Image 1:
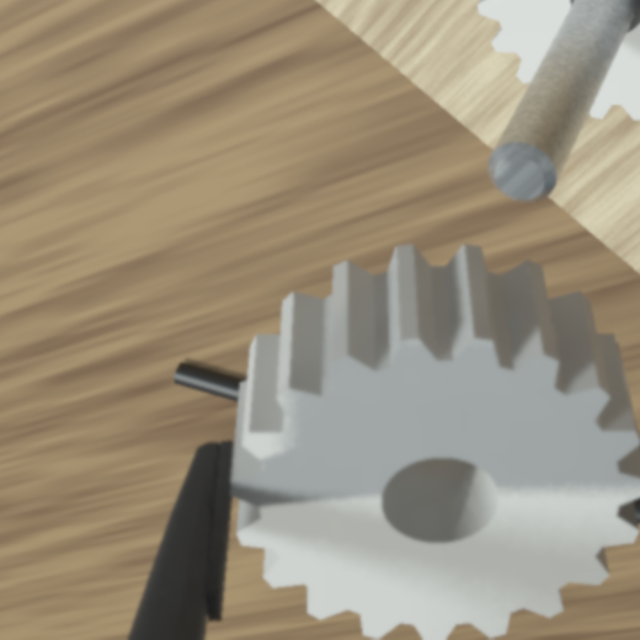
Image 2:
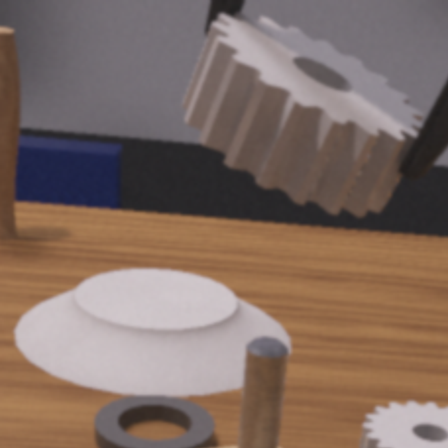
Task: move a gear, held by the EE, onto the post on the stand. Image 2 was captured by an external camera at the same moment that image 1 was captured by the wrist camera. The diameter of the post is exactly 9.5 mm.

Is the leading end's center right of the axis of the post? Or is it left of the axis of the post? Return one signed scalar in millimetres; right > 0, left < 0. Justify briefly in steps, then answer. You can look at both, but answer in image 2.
Leading end at (287, 151), post at (267, 342)
Gap along the axis ≈ 41.5 mm
Pushed straight on, it lands at (268, 348)
Its miss has a component of 0.9 px right
Scale that way ≈ 4.61 px/mm
Offset = 0.9 / 4.61 = 0.2 mm
Answer: 0.2
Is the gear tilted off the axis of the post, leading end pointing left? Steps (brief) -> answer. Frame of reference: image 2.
Leading end at (287, 151)
10 mm back along its center line: (309, 103)
If it were straight, that would be at (292, 96)
The difference has a component of 17.3 px right
At about 5.34 px/mm, that's 17.3 / 5.34 = 3.2 mm
Its tail end leans asin(3.2 / 10) = 19° that way, so its leading end points left
Answer: Yes
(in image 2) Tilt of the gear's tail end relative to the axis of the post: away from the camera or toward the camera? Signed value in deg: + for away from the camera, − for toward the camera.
-8
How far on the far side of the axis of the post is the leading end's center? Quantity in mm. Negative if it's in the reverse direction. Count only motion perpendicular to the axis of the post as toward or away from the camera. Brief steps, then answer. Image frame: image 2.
Image 2: leading end at (287, 151), post at (267, 342)
Image 1: leading end at (433, 400), post at (519, 177)
Let g be the gap along the axis, d the offset away from image 2's camera, and s the offset to the right in image 2
s ≈ 0.2 mm
In image 2 it looks 36.8 mm out along the axis: 0.92 g + 0.4 d = 36.8
In image 1 it looks 26.6 mm out along the axis: 0.6 g - 0.54 d - 0.59 s = 26.6
Solving: g = 41.5 mm, d = -3.4 mm
Answer: -3.4
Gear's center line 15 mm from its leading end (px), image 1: (439, 496)
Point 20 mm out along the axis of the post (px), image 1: (475, 265)
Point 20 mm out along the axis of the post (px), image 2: (276, 253)
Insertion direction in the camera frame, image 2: [-0.10, 0.85, 0.51]
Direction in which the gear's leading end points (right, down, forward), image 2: [-0.41, 0.70, 0.59]
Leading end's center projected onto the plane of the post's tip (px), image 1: (531, 197)
